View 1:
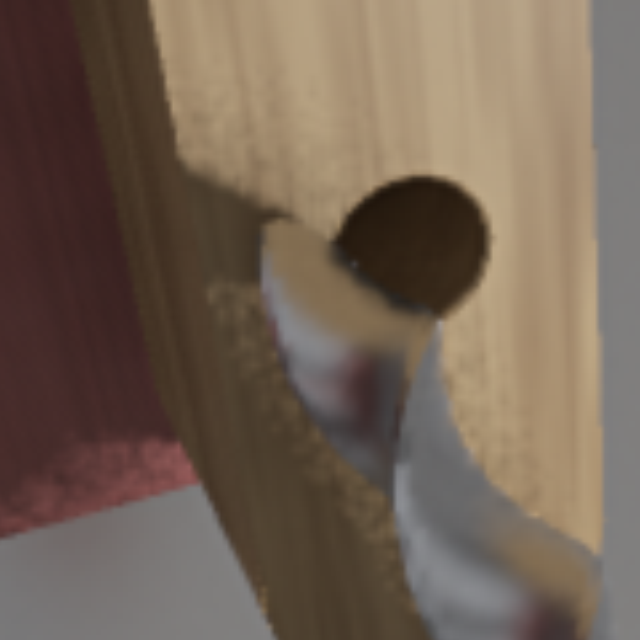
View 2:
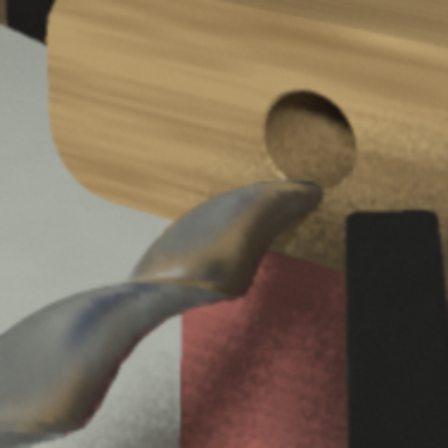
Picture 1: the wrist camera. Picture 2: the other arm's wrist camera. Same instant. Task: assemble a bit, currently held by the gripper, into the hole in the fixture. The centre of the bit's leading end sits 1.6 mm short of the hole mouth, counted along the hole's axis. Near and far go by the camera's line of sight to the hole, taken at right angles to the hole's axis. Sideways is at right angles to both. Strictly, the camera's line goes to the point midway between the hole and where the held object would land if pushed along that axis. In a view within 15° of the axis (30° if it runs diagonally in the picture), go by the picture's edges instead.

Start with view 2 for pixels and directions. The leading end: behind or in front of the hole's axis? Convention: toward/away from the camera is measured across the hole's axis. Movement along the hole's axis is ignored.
Behind

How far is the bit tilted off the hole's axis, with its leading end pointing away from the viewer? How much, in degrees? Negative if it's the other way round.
0

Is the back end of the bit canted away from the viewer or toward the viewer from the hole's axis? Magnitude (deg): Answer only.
0°
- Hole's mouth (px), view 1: [410, 256]
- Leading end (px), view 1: [315, 272]
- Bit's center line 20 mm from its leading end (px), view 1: [406, 421]
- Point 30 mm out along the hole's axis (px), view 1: [562, 481]
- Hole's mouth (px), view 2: [307, 141]
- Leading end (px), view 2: [285, 202]
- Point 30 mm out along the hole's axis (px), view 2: [167, 235]
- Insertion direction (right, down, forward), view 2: [0.47, -0.32, 0.82]
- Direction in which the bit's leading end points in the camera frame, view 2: [0.47, -0.32, 0.82]
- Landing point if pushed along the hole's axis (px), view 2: [291, 197]
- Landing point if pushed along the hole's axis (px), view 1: [308, 262]
